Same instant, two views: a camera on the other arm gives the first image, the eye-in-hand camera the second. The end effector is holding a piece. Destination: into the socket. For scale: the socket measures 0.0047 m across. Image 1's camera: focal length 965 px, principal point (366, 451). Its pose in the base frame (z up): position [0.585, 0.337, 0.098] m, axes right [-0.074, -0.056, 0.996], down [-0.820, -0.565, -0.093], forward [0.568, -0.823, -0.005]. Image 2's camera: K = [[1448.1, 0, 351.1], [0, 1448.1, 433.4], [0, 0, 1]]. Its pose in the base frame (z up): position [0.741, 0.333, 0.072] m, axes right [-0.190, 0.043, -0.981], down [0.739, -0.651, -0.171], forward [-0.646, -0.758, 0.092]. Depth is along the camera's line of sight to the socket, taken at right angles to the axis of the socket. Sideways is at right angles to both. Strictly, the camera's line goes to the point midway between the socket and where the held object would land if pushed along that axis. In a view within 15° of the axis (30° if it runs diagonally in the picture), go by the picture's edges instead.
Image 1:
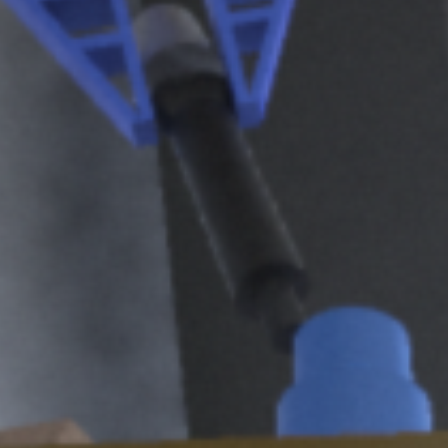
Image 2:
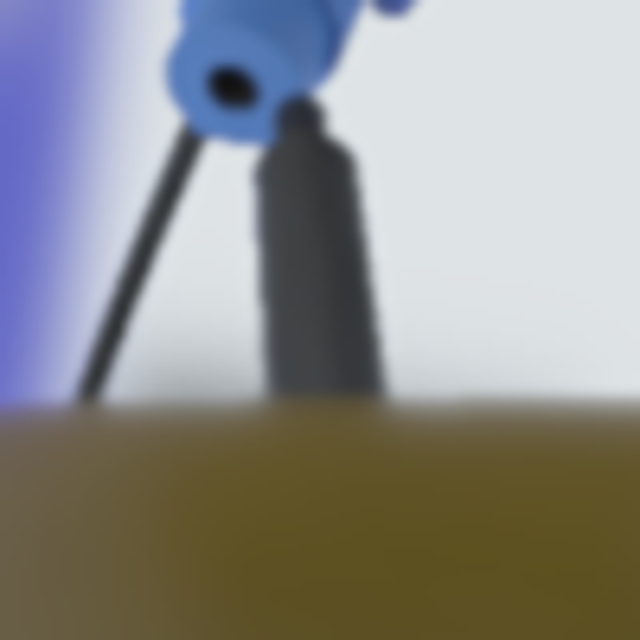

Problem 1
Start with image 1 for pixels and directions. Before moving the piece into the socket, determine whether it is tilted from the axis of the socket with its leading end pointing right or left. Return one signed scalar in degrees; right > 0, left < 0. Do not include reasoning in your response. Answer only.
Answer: +18
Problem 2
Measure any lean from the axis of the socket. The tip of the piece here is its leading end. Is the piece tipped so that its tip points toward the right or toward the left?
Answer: Its tip points toward the right.
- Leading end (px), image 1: (292, 339)
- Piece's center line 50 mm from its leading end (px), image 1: (179, 72)
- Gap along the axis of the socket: 1.6 mm
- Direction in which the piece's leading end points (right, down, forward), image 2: [-0.08, -0.76, 0.64]
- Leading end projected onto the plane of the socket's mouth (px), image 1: (291, 351)
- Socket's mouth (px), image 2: (232, 88)
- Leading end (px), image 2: (300, 115)
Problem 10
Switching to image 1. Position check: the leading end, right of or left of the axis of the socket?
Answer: Left
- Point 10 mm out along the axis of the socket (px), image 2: (195, 165)
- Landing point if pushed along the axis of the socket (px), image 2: (305, 103)
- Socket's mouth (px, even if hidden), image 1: (351, 346)
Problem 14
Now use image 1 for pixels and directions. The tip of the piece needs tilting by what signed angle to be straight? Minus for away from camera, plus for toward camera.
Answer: -2°
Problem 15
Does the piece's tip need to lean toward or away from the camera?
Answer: It needs to lean away from the camera.
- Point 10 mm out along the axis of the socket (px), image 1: (348, 275)
